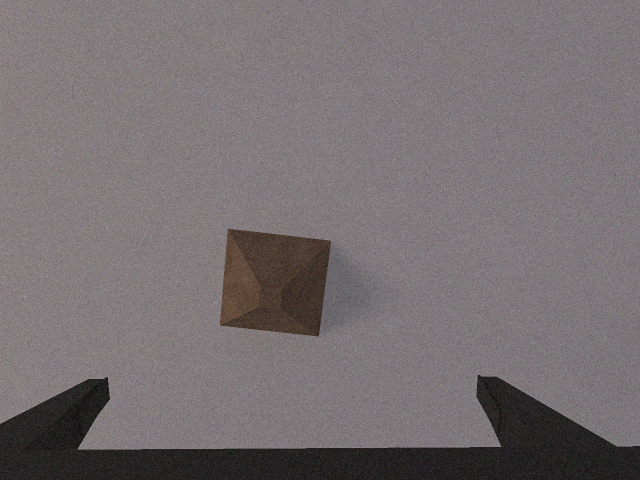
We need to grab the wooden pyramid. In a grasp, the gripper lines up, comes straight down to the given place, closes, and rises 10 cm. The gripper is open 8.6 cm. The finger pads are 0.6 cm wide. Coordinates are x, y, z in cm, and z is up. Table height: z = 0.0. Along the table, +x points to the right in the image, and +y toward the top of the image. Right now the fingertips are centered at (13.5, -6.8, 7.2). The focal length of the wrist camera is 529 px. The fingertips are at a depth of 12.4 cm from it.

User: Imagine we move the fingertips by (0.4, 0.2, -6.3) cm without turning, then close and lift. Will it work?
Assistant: No.
